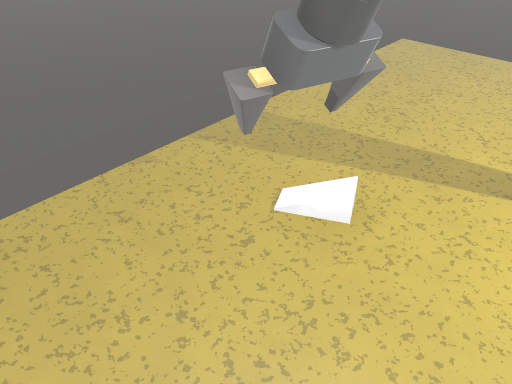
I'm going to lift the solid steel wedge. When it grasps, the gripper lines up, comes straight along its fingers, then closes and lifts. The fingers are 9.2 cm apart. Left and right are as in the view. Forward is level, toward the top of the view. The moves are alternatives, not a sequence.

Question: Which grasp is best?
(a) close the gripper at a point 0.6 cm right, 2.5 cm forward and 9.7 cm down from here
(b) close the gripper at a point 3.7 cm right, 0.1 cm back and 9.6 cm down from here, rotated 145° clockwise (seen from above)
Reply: (b)

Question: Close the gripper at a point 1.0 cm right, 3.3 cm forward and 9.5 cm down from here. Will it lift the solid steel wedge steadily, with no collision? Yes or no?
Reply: No

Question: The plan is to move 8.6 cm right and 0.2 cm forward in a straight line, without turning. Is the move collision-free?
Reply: Yes

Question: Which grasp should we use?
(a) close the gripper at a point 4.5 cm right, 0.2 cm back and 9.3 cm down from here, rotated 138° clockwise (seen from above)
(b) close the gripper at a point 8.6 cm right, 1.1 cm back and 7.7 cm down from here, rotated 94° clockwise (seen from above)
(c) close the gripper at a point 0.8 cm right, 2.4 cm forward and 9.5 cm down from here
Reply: (a)

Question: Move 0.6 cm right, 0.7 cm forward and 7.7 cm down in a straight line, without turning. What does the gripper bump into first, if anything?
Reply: Nothing

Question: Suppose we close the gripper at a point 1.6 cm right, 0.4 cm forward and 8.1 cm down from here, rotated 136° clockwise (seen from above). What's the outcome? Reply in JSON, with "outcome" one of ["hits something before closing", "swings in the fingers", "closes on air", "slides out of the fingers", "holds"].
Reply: {"outcome": "closes on air"}

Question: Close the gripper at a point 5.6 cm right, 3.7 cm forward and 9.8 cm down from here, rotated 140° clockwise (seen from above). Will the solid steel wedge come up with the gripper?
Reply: No

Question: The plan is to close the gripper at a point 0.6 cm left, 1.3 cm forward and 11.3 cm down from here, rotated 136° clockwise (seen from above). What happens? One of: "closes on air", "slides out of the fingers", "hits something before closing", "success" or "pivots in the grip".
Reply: hits something before closing

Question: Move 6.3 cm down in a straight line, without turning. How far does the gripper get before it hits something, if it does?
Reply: All the way

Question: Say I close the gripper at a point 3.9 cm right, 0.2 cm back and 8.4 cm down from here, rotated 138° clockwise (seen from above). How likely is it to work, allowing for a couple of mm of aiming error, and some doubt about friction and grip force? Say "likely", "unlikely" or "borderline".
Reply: borderline
